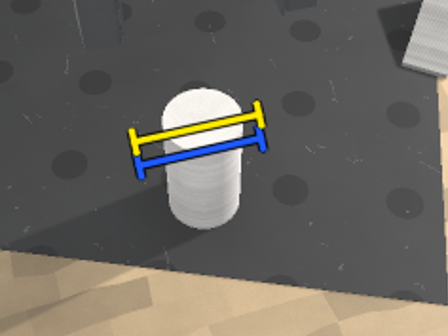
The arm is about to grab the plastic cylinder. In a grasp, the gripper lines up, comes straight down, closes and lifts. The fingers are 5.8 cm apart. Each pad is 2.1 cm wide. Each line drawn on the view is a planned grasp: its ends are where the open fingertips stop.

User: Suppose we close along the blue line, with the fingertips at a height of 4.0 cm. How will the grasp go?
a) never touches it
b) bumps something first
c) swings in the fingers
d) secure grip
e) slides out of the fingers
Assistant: d
